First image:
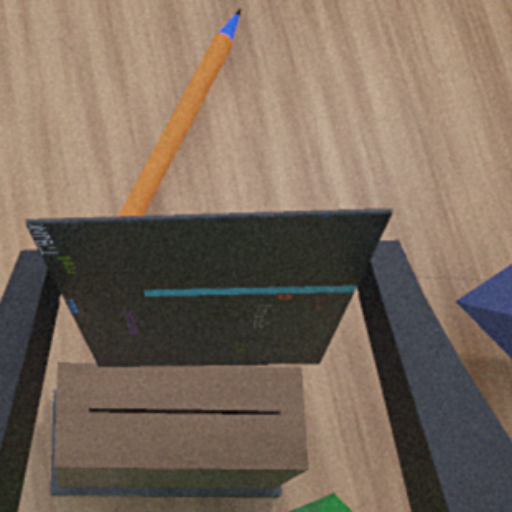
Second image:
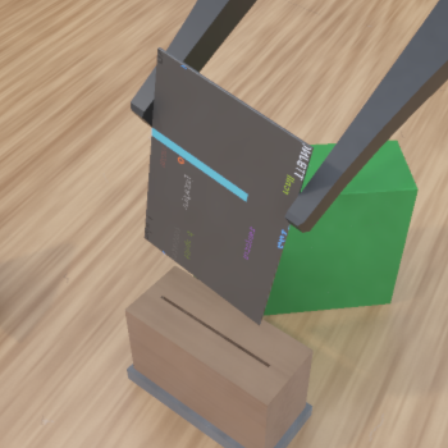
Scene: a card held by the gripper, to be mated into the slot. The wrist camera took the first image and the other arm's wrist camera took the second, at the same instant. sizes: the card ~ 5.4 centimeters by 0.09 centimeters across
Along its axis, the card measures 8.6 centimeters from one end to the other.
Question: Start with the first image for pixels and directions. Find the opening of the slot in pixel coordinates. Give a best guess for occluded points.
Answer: [185, 411]
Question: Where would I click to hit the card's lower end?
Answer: [207, 364]
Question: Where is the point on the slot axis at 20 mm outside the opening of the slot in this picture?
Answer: [194, 395]
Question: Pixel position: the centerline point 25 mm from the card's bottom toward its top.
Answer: [207, 334]
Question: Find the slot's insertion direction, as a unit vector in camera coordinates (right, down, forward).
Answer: [-0.06, 0.31, 0.95]
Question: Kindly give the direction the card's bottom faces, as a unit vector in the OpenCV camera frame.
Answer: [0.10, 0.30, 0.95]
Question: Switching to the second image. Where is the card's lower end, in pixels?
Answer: [200, 280]
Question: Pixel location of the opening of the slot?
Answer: [213, 330]
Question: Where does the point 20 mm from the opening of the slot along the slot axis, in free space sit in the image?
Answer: [212, 297]
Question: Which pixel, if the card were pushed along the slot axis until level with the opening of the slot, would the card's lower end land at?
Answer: [202, 336]
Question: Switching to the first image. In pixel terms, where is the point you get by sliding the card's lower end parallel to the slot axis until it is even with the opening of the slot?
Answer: [190, 395]
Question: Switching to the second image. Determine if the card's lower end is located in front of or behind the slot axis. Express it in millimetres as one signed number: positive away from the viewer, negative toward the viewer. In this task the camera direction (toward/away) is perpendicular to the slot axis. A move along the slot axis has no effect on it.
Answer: -2
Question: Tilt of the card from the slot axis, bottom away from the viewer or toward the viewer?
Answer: Away
